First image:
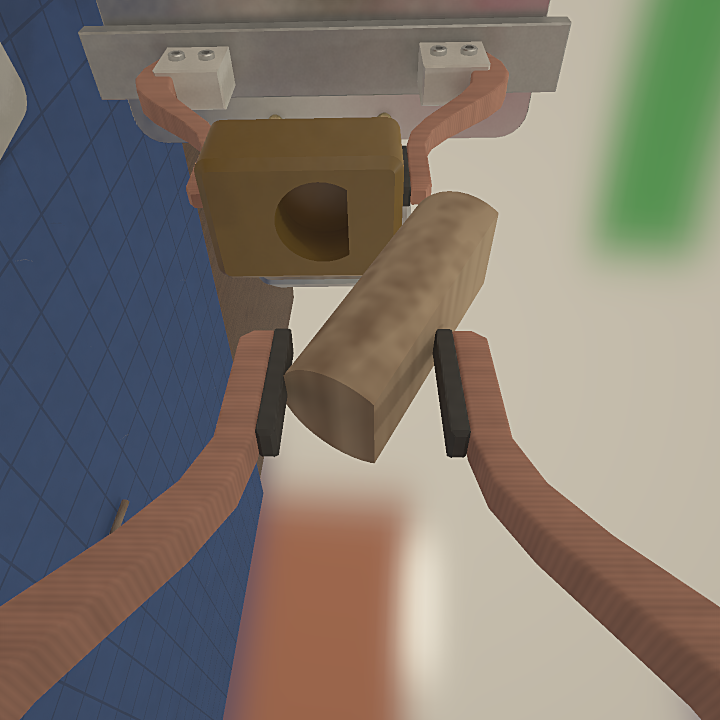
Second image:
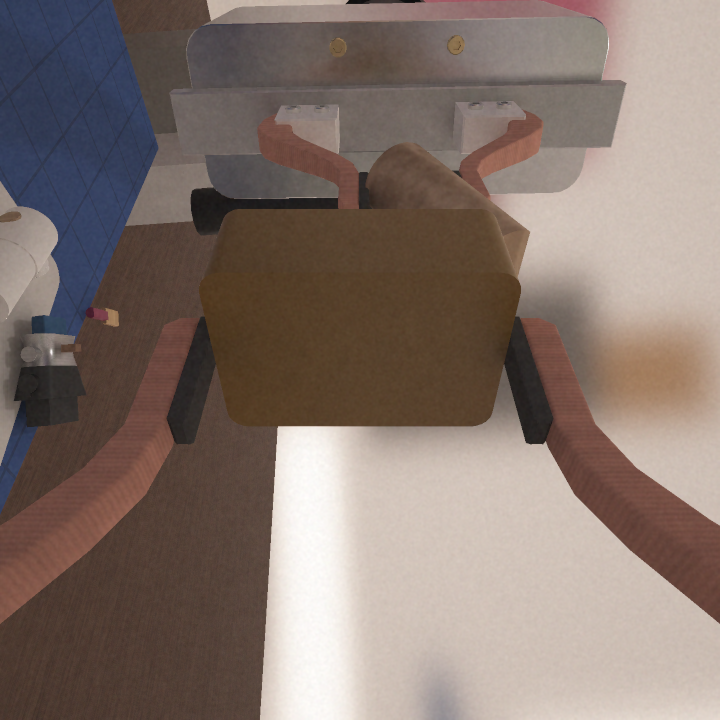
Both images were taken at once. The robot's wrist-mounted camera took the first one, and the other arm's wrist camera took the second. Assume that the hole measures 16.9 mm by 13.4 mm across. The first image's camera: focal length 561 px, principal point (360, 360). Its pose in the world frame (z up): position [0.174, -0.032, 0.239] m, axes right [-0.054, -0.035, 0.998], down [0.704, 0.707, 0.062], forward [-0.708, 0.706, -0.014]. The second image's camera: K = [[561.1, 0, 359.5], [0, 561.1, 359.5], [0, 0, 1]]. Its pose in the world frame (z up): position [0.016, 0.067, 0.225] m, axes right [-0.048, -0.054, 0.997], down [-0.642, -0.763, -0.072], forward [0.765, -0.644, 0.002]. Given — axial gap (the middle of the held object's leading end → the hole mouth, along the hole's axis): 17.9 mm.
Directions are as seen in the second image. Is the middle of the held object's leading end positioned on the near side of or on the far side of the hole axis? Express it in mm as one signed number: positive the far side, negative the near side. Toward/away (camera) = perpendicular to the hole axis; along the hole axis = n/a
14.5

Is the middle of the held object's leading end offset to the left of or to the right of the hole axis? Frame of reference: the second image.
right

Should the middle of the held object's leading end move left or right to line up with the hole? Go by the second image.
left

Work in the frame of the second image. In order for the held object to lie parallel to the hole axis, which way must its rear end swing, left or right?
right

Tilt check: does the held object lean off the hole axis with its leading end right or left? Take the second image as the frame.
right

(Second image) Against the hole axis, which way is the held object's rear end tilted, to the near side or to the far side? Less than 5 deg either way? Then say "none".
near side

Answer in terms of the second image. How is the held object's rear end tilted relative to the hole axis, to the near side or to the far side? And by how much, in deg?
near side, 14 deg
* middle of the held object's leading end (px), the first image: (461, 240)
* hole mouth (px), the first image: (321, 224)
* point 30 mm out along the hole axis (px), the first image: (310, 342)
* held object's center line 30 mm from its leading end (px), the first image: (360, 388)
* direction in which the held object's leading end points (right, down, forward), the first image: [0.50, -0.70, 0.51]
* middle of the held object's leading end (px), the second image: (501, 270)
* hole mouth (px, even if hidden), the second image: (382, 287)
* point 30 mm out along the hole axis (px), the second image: (377, 192)
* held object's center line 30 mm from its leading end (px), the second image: (410, 190)
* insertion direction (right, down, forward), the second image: [0.00, 0.68, -0.73]
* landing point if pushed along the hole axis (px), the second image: (522, 334)
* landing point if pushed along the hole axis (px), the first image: (448, 177)

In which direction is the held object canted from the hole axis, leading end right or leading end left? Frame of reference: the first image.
right

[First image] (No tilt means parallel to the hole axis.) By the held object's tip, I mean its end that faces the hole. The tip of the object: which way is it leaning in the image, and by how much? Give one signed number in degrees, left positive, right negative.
-30°
